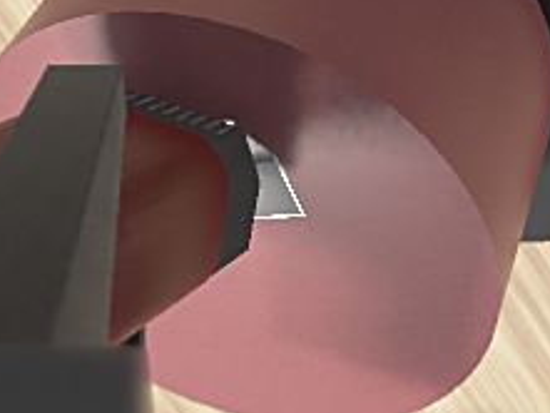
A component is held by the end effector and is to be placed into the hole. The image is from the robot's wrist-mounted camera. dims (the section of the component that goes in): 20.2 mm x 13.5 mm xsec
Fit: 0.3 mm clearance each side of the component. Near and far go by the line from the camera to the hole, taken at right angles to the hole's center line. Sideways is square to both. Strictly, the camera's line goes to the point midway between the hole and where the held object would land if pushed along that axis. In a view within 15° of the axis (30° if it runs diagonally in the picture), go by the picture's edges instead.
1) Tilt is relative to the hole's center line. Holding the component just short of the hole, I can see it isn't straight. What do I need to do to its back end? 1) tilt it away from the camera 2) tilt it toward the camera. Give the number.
1

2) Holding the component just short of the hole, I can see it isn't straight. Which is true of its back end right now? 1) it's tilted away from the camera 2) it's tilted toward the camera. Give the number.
2

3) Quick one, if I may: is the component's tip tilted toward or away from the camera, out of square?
Away

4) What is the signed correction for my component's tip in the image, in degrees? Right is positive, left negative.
-17°

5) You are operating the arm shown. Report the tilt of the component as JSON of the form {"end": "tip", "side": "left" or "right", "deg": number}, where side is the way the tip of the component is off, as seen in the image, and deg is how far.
{"end": "tip", "side": "right", "deg": 17}

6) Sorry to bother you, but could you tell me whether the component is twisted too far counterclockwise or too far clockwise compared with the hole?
Clockwise

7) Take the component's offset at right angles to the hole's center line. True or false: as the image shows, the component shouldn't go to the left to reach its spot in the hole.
True

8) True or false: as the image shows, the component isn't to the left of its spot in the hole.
False

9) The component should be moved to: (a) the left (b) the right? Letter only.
b

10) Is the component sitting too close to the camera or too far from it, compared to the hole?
Too close
